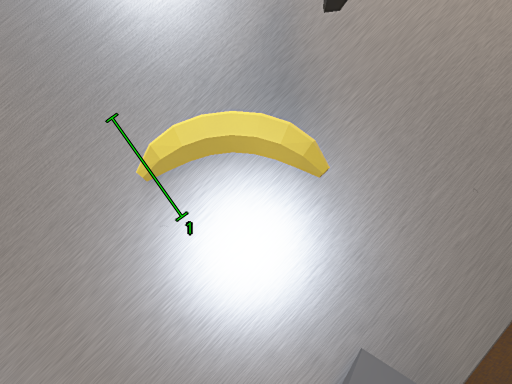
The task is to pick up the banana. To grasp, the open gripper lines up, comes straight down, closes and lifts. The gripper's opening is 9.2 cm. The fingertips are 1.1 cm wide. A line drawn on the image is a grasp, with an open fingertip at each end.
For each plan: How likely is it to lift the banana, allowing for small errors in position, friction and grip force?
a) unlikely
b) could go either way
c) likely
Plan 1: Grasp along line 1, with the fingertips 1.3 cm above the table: a
